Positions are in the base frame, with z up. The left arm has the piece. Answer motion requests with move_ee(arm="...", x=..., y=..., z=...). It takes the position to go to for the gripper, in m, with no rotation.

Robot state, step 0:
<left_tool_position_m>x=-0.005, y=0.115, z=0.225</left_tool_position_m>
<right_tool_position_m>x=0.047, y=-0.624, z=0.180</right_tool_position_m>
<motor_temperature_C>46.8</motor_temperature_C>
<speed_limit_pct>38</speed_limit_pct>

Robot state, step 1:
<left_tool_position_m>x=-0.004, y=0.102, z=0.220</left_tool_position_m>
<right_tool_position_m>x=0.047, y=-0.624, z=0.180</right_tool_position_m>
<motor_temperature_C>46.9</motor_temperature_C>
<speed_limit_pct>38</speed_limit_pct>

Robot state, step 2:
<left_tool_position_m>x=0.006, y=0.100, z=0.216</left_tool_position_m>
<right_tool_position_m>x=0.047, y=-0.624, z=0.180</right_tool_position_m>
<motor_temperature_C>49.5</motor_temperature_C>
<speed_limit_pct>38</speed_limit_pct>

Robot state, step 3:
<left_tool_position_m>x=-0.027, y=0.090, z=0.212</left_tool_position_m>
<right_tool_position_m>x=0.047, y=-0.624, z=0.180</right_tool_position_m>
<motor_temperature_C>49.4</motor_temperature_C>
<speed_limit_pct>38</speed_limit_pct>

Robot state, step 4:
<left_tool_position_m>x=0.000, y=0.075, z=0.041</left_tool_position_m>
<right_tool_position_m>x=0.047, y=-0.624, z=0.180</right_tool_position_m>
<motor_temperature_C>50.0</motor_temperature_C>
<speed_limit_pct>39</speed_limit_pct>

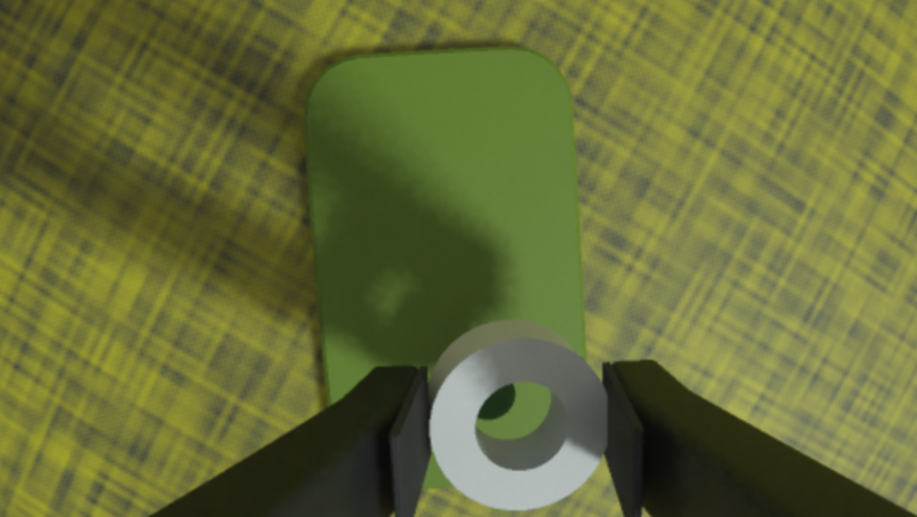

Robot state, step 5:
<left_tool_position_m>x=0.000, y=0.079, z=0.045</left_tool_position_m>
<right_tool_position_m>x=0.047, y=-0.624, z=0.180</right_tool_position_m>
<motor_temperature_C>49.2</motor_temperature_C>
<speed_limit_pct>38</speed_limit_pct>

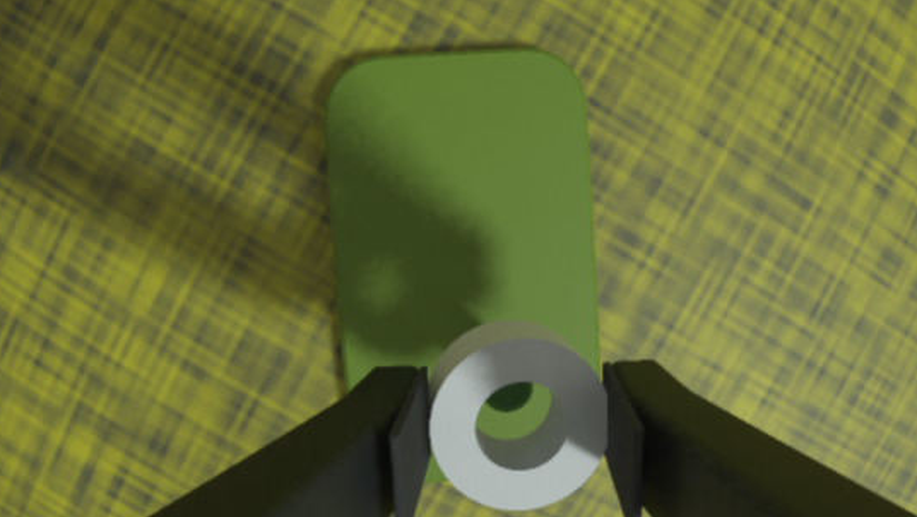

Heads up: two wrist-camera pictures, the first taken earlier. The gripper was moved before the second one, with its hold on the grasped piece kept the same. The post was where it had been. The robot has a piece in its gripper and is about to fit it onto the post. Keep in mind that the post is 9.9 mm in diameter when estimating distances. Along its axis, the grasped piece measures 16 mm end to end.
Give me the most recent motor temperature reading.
49.2 C

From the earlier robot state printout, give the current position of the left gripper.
x=0.000, y=0.079, z=0.045
